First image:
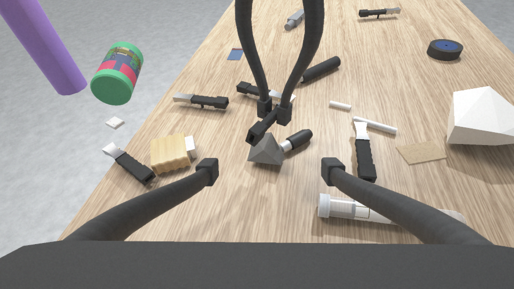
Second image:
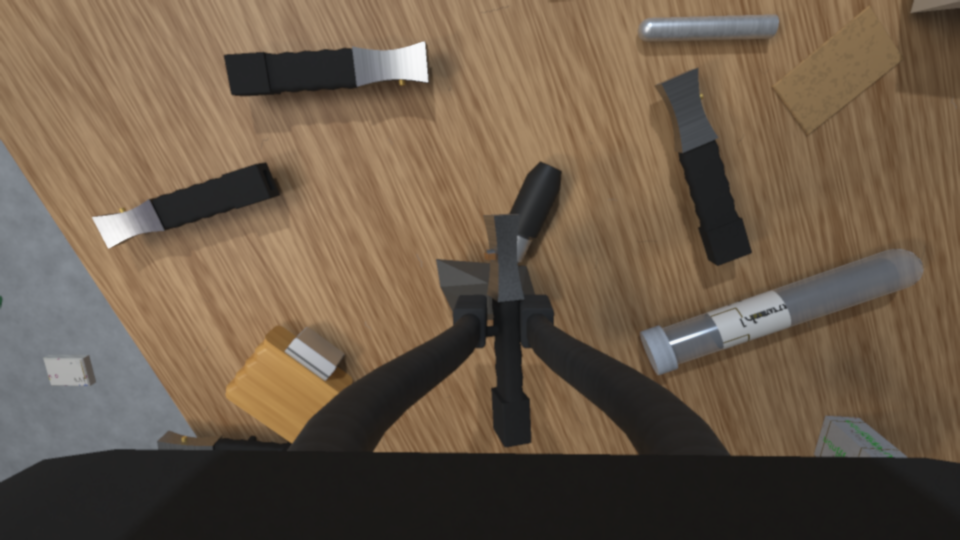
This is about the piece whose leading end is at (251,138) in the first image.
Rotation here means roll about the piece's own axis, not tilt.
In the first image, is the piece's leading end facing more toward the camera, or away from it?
toward

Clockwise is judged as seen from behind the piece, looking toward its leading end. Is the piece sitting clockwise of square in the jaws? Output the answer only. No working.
no

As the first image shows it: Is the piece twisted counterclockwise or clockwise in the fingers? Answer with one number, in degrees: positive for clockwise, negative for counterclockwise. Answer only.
16

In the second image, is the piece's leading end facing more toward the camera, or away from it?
away

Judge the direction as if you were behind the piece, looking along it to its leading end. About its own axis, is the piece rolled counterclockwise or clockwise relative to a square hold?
counterclockwise

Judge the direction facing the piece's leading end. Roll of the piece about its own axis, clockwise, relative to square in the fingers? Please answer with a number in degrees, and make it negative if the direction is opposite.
16
